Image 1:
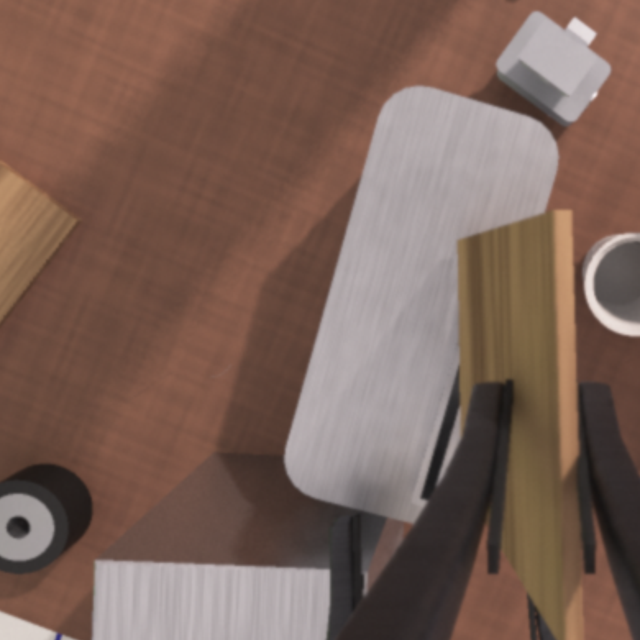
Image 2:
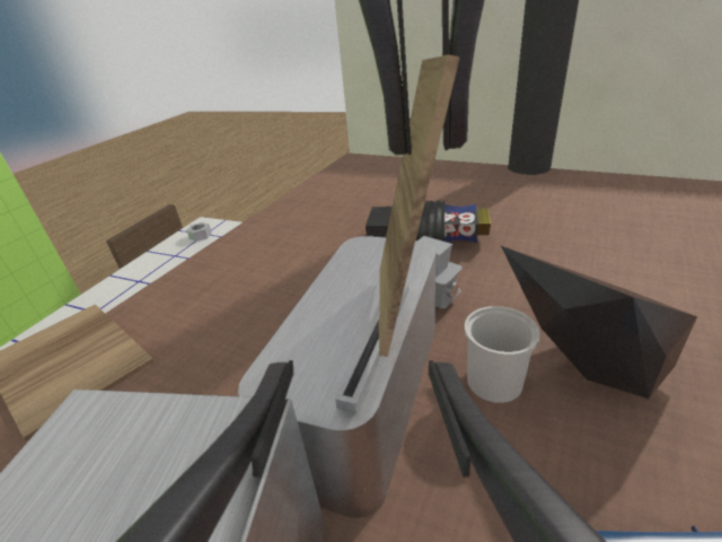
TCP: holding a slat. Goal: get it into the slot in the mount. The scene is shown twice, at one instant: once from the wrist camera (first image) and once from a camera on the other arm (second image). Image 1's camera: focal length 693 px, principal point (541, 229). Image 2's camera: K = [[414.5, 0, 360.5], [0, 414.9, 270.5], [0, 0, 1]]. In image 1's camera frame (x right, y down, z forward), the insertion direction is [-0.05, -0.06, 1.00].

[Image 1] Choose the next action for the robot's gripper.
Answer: Tilt the slat's rear end 11.5° left and 10.6° to the far side, pivoting on its leading end. Roll it 16.6° clockwise, as seen from its rear end. Move the slat 8.9 mm to the far side. Then push it straight in.
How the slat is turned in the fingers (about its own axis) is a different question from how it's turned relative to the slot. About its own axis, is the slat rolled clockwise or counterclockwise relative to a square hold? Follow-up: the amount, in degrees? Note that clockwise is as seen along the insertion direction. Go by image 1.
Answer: Counterclockwise, 1.5°
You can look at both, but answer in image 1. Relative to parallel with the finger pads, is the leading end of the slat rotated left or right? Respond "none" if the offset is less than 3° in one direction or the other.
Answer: Left
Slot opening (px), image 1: (458, 389)
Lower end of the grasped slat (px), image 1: (464, 360)
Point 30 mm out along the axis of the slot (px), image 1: (448, 430)
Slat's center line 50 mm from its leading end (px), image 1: (513, 391)
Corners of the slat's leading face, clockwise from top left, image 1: (457, 239), (467, 239), (472, 482), (461, 483)
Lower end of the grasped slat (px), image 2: (382, 305)
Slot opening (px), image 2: (377, 330)
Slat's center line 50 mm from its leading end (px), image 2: (412, 170)
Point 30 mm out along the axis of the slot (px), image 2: (371, 258)
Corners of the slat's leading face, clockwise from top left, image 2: (379, 268), (385, 269), (387, 357), (378, 356)
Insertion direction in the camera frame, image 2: [0.09, 0.83, 0.55]
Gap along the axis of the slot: 4.2 mm
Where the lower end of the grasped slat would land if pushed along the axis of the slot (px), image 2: (383, 314)
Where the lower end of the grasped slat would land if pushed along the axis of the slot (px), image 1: (465, 355)
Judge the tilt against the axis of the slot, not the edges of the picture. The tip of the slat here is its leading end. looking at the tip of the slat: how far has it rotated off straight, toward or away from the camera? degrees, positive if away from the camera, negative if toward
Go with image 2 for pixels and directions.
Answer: -6.6°
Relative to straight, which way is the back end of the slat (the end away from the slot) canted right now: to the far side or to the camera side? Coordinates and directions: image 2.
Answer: Far side
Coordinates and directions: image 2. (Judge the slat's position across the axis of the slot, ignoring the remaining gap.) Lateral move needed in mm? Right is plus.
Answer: -2.5 mm
